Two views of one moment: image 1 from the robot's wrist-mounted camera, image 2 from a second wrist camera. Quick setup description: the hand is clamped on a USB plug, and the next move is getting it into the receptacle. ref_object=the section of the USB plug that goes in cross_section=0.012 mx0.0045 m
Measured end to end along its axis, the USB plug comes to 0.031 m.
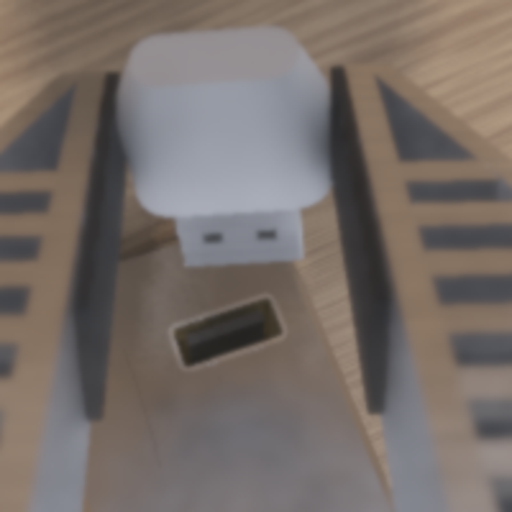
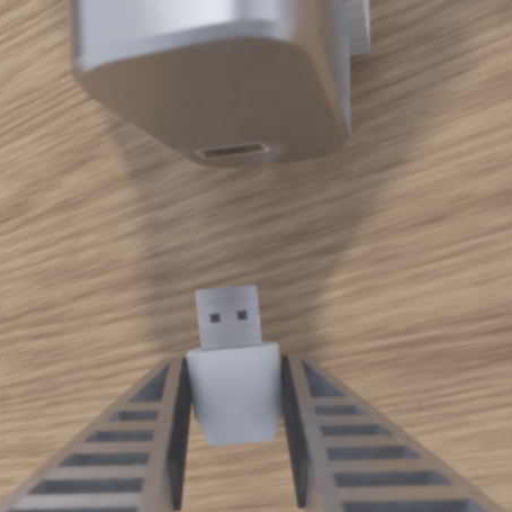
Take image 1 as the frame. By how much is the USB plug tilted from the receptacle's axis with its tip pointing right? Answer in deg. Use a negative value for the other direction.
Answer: 4

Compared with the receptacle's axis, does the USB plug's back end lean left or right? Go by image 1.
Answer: Left

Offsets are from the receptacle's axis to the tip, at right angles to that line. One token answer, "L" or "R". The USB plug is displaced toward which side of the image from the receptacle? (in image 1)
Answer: R

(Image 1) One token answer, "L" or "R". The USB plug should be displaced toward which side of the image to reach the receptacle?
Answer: L

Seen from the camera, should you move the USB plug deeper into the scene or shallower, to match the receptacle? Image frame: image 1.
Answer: Deeper

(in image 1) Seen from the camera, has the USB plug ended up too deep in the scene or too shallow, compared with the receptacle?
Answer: Too shallow

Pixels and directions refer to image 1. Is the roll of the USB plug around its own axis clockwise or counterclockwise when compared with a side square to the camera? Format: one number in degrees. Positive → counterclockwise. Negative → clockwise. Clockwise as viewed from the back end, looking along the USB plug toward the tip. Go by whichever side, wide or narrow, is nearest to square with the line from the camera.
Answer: -6

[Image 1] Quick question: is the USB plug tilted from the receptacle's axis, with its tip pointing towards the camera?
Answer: Yes

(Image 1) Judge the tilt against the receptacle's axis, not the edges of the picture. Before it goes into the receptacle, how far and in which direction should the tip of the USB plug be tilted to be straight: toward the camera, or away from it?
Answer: 3° away from the camera

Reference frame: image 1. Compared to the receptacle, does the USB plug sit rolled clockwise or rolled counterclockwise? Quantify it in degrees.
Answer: Clockwise, 18°

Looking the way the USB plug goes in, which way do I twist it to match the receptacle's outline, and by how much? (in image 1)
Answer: Counterclockwise, 18°
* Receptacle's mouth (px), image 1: (227,332)
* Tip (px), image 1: (243,244)
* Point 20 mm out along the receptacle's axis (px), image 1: (225,260)
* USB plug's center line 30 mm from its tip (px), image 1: (215,66)
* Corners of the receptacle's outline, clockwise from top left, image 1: (171,329), (269,296), (284,334), (184,368)
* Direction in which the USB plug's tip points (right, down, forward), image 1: [0.10, 0.64, 0.76]
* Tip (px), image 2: (225,287)
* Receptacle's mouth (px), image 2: (231,150)
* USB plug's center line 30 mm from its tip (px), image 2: (241,432)
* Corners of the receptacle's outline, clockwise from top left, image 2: (197,151), (259,143), (266,150), (206,157)
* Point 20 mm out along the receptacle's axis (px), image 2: (234,252)
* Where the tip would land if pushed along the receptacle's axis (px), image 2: (221,148)
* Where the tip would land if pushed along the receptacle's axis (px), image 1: (244,343)
